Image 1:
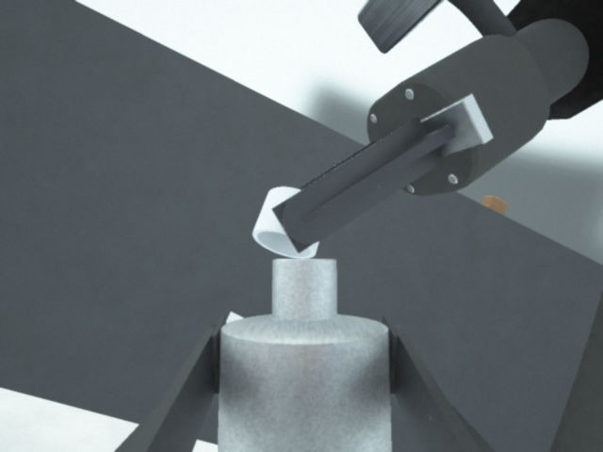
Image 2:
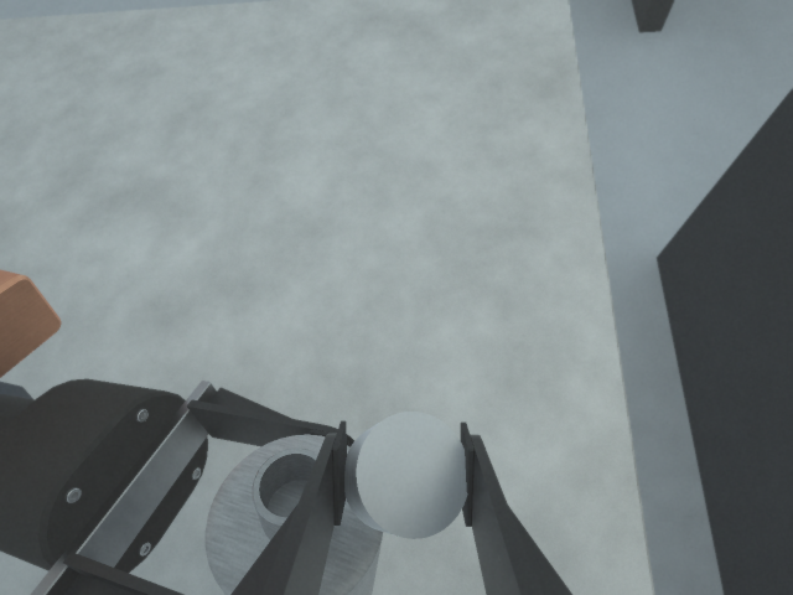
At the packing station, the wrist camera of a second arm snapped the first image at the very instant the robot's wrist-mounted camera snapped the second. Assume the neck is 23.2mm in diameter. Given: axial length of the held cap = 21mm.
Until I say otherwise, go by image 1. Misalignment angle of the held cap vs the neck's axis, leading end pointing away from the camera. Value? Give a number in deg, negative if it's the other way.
-17
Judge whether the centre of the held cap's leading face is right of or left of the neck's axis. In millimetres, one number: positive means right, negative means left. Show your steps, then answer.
Leading end at x=283, y=244, neck at x=304, y=259
Gap along the axis ≈ 7.2 mm
Pushed straight on, it lands at x=283, y=261
Its miss has a component of 20.9 px left
Scale that way ≈ 2.47 px/mm
Offset = 20.9 / 2.47 = 8.5 mm
Final answer: -8.5
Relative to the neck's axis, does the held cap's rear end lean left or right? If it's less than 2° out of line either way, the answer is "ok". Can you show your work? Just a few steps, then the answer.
Leading end at x=283, y=244
10 mm back along its center line: x=290, y=225
If it were straight, that would be at x=283, y=222
The difference has a component of 6.5 px right
At about 2.2 px/mm, that's 6.5 / 2.2 = 3.0 mm
Its rear end leans asin(3.0 / 10) = 17° that way, so its leading end points left
Final answer: Right
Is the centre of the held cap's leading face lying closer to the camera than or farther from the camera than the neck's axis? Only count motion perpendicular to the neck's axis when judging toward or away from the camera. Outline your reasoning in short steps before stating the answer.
Image 1: leading end at x=283, y=244, neck at x=304, y=259
Image 2: leading end at x=392, y=475, neck at x=292, y=483
Let g be the gap along the axis, d the offset away from image 1's camera, and s the offset to the right in image 1
s ≈ -8.4 mm
In image 1 it looks 6.5 mm out along the axis: 1.0 g - 0.02 d = 6.5
In image 2 it looks 27.6 mm across the axis (right is positive): 0.81 d - 0.58 s = 27.6
Solving: g = 7.1 mm, d = 28.1 mm
Final answer: Farther
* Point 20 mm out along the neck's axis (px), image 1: x=304, y=205
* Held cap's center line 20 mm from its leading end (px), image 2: x=413, y=471
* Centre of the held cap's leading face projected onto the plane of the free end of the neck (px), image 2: x=390, y=485
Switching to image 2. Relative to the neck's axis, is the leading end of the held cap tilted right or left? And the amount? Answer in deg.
Left, 9°
